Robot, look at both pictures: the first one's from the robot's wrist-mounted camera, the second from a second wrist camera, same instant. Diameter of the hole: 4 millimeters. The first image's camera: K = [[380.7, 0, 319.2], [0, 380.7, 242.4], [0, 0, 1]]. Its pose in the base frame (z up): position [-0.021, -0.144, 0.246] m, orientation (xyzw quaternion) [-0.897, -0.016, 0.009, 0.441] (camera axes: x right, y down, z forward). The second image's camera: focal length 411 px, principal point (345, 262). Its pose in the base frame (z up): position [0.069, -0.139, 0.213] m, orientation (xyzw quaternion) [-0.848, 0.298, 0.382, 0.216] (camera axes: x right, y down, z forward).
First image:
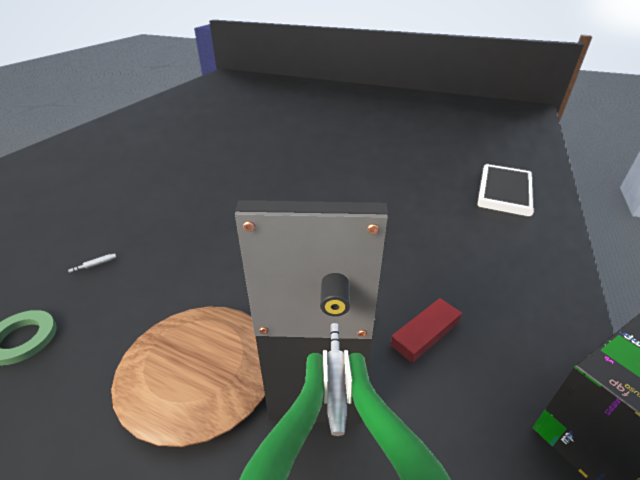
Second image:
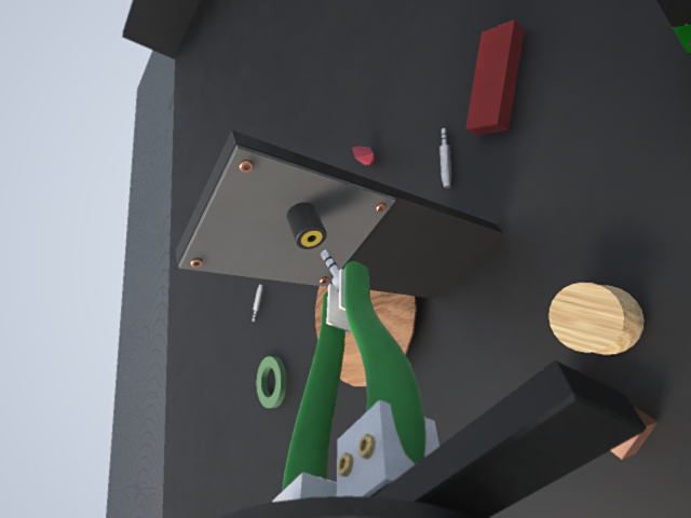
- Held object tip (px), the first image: (334, 324)
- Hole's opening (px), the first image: (335, 307)
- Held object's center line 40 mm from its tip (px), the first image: (337, 421)
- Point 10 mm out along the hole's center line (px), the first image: (335, 324)
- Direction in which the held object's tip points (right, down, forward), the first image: [0.00, -0.72, 0.69]
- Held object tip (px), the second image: (323, 252)
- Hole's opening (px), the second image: (311, 238)
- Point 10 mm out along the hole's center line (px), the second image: (319, 256)
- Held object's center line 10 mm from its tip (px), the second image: (335, 270)
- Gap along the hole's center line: 6.7 mm
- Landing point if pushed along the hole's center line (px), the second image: (318, 240)
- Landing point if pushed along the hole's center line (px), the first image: (334, 312)
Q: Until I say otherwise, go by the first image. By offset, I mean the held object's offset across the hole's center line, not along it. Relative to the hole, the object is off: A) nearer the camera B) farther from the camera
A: B
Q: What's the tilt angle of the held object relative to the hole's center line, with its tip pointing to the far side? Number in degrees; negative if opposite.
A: -9
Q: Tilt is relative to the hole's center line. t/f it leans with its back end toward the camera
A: false
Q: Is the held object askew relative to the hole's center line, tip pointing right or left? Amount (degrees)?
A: Left, 2 degrees
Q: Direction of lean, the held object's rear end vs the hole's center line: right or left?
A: Right
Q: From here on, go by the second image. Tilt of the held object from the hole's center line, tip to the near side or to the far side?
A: Near side
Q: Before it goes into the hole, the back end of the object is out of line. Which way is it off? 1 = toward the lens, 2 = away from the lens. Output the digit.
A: 2
